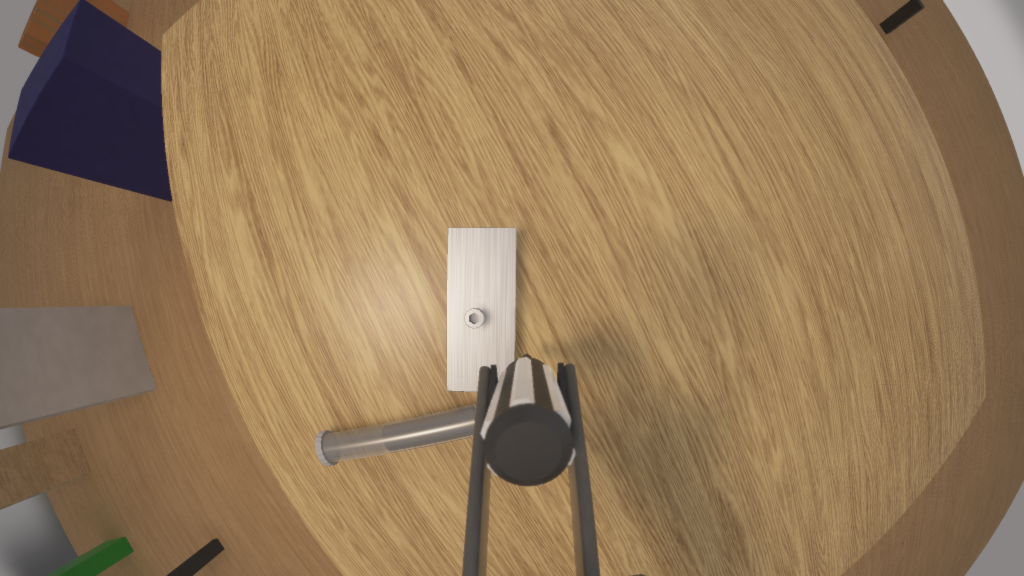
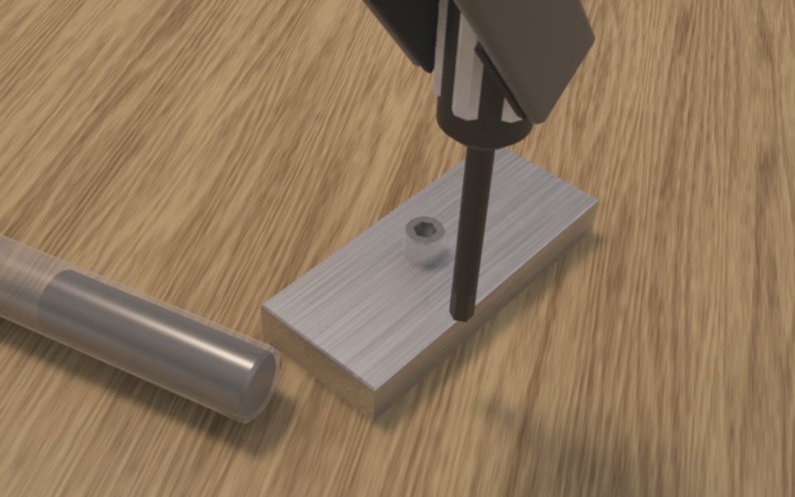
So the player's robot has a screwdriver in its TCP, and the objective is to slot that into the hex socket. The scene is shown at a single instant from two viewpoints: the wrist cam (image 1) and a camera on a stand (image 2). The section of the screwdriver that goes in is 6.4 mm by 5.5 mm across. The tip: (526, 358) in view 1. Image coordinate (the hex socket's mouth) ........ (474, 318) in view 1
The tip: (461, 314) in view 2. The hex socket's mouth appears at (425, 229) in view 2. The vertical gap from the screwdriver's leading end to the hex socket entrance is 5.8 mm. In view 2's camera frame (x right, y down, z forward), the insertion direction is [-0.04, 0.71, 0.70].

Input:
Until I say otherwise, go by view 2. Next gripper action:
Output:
Turn the screwdriver 2° clockwise, as seen from its rear end. Move the screwdriver 11.9 mm left and 36.4 mm away from the camera. Then guide it straight in.

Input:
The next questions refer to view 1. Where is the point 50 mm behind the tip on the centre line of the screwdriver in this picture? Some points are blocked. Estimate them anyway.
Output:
(527, 376)

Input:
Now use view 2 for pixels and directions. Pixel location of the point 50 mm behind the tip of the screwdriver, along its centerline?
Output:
(479, 160)

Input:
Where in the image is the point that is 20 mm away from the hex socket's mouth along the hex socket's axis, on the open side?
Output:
(429, 175)

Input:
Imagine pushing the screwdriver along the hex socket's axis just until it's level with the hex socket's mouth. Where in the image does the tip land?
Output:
(459, 329)

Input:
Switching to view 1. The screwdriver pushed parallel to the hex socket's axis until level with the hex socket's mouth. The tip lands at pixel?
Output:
(526, 357)

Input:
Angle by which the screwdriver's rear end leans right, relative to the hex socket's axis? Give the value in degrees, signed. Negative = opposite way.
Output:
-1
